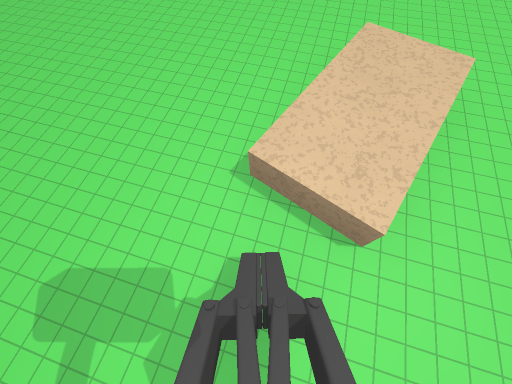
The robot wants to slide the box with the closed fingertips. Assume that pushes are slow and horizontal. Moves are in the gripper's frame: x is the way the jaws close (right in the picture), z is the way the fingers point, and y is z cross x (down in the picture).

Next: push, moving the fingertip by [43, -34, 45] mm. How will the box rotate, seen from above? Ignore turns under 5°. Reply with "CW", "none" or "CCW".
none

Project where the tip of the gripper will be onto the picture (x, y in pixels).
[319, 178]

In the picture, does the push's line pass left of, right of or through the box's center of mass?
Through it

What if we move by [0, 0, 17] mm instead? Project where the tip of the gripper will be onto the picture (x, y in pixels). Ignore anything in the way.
[260, 244]

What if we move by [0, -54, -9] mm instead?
[258, 189]
